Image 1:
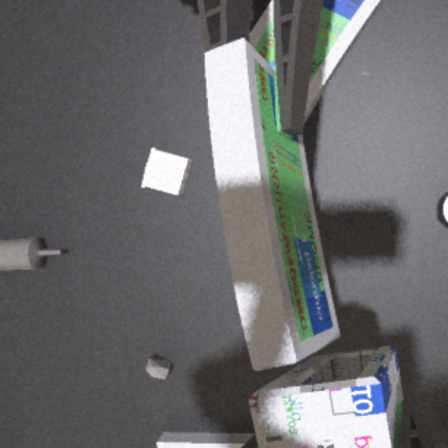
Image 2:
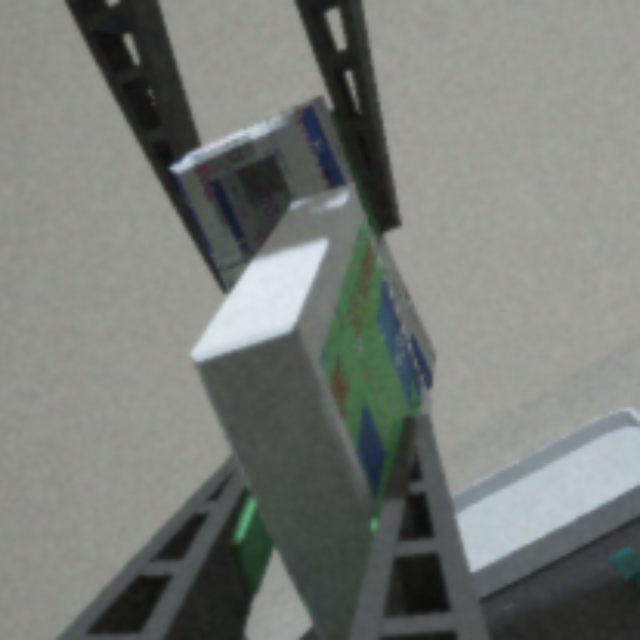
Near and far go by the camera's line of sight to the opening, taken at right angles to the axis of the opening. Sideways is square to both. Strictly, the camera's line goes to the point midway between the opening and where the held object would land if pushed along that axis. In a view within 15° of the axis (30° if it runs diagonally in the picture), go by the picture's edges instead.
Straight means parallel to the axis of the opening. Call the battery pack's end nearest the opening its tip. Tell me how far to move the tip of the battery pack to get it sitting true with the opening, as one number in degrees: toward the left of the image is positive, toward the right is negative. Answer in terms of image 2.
-2°
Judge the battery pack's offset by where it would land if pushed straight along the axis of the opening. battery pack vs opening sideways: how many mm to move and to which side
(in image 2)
16.5 mm, left
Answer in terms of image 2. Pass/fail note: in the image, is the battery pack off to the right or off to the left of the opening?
Off to the right
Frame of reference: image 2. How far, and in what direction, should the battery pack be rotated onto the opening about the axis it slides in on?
5 degrees counterclockwise
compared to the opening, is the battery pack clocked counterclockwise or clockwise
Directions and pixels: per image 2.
clockwise
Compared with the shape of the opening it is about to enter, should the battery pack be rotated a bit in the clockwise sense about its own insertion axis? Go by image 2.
No
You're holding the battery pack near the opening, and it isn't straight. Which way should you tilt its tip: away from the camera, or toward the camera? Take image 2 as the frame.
toward
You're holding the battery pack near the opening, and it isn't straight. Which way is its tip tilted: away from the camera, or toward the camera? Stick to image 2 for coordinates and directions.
away
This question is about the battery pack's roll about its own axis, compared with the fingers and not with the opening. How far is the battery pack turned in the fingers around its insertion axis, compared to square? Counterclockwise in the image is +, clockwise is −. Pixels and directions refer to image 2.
10°
